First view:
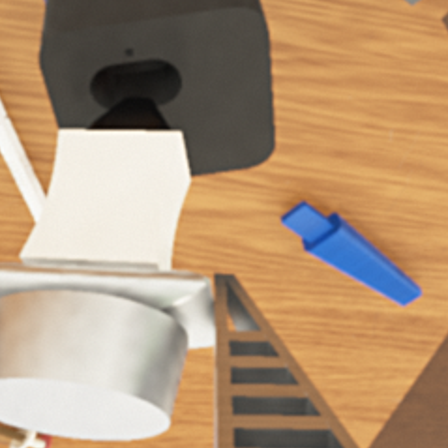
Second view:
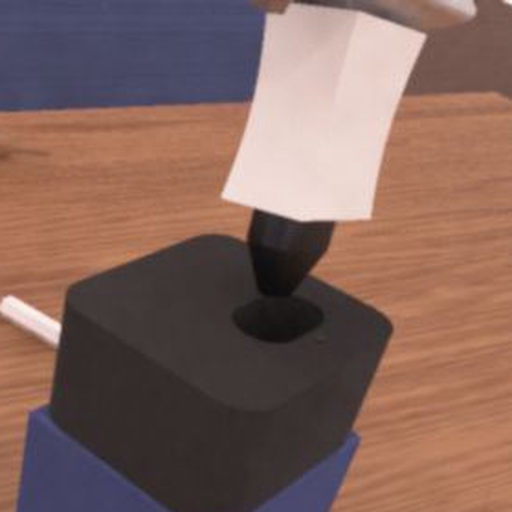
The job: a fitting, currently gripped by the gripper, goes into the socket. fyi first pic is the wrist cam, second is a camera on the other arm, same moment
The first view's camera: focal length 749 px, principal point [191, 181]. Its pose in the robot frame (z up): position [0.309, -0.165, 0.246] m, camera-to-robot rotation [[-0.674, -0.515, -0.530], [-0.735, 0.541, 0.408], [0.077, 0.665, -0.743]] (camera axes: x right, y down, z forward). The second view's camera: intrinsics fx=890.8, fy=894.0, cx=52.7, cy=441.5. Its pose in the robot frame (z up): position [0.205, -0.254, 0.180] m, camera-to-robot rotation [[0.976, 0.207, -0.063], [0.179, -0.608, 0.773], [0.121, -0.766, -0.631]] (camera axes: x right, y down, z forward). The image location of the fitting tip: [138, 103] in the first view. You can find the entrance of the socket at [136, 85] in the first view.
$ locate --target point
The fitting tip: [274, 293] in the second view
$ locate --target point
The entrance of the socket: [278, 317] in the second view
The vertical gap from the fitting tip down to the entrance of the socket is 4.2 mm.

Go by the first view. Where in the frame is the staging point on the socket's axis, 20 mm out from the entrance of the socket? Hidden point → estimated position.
[138, 136]

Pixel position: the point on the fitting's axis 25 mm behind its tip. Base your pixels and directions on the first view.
[119, 184]

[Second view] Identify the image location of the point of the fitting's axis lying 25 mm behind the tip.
[309, 164]

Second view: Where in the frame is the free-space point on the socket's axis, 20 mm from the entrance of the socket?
[308, 225]

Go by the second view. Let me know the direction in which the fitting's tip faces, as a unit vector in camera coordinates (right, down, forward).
[-0.17, 0.90, 0.40]

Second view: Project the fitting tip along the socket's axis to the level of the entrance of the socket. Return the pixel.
[268, 311]

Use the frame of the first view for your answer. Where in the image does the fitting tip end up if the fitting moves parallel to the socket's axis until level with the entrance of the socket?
[138, 93]

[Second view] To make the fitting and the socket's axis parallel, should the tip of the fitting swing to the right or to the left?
Left

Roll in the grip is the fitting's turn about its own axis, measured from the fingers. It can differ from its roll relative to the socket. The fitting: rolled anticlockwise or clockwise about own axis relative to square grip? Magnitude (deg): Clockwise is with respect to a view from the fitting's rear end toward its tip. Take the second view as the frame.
7 degrees anticlockwise

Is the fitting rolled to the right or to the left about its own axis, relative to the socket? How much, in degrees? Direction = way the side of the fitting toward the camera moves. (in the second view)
0 degrees

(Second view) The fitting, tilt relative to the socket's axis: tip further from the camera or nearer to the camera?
Nearer

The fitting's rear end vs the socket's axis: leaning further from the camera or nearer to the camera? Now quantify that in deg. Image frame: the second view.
15 degrees further

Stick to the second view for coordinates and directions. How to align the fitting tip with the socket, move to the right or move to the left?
Right

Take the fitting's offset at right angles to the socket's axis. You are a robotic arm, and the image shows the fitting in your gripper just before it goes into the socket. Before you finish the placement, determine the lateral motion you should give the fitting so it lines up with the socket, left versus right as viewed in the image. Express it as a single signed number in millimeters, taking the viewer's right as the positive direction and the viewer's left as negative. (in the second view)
+2 mm

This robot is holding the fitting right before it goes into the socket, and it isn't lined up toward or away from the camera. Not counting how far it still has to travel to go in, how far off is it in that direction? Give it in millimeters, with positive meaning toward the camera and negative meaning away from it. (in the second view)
-1 mm

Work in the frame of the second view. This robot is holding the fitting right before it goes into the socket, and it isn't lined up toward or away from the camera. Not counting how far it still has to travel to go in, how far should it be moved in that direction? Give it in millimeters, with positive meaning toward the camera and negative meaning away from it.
+1 mm

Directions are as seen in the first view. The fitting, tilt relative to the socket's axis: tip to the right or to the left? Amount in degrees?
11 degrees right
